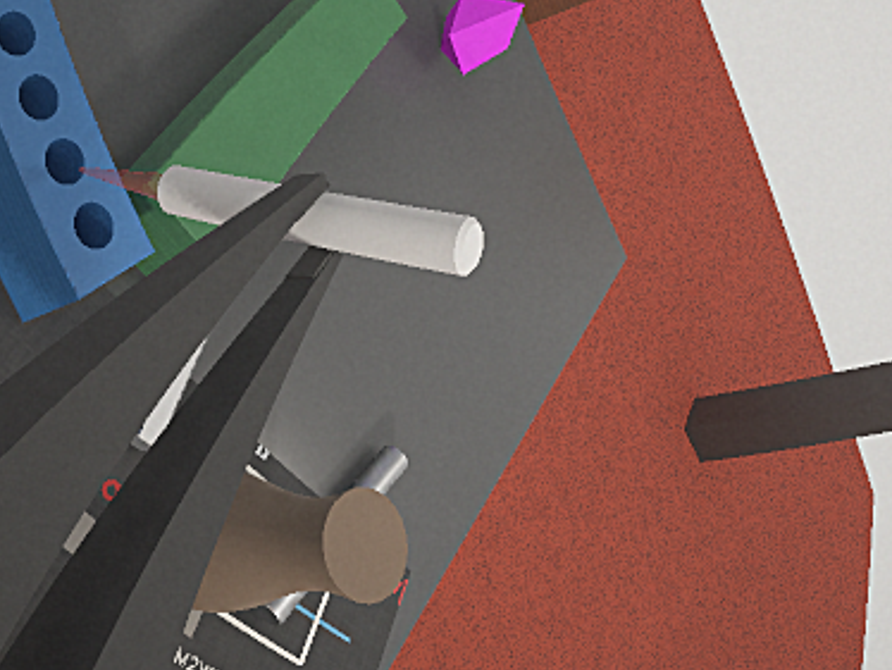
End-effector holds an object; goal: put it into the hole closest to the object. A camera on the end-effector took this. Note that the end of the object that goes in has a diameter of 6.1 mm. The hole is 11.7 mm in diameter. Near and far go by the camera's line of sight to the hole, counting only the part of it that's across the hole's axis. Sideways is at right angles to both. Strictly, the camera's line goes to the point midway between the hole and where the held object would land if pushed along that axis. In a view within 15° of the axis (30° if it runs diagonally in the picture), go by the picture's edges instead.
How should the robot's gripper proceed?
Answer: Tilt the object's tail end 25 degrees up in the image, pivoting on its leading end. Shift the object 3.7 mm up in the image. Then push it straight in.

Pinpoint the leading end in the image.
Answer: (80, 169)

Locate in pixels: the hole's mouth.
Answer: (65, 161)

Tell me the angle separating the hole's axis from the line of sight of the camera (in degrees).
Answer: 30 degrees

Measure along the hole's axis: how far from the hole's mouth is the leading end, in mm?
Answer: 5.0 mm

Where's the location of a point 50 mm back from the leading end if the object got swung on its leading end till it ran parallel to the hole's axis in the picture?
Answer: (188, 100)

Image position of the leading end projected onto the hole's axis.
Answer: (73, 155)

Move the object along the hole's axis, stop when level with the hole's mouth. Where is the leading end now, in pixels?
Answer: (71, 175)
